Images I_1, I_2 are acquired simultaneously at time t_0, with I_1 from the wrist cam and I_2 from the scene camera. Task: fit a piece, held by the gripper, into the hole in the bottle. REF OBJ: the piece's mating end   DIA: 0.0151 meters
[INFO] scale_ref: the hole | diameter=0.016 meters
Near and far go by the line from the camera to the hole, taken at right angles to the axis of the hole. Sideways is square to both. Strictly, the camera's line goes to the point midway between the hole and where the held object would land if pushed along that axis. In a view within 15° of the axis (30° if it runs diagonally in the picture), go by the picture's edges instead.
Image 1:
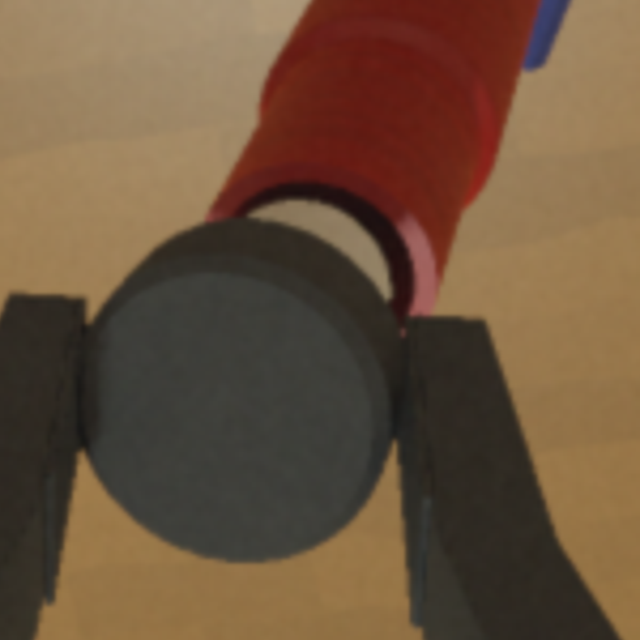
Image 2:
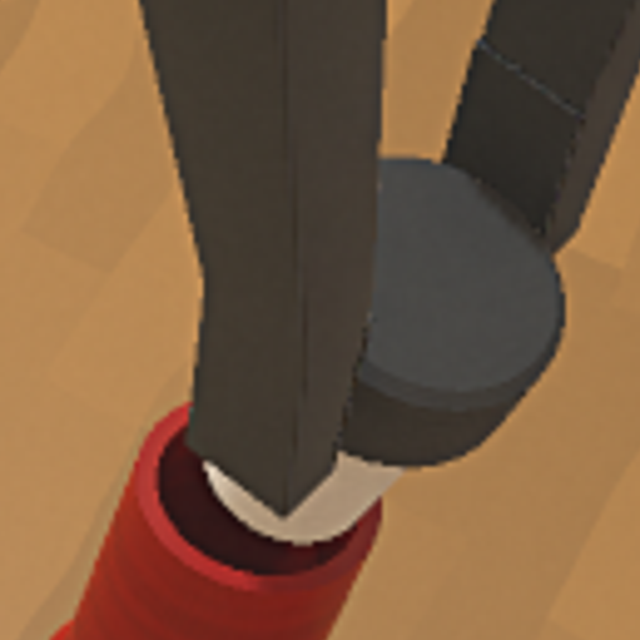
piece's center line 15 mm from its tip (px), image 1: [261, 354]
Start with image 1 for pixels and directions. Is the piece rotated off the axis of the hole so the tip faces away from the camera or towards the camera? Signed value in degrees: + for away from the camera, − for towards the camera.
9
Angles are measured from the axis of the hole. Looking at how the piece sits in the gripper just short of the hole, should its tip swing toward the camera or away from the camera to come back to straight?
Its tip should swing 9° toward the camera.
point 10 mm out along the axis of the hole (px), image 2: [294, 409]
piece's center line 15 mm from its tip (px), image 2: [368, 359]
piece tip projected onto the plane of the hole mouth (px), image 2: [272, 500]
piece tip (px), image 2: [287, 464]
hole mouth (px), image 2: [258, 491]
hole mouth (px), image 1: [314, 274]
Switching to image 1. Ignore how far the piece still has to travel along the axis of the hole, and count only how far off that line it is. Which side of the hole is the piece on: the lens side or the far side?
the lens side
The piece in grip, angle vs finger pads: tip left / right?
right
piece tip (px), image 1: [302, 285]
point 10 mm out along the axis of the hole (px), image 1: [287, 336]
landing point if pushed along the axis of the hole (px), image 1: [313, 259]
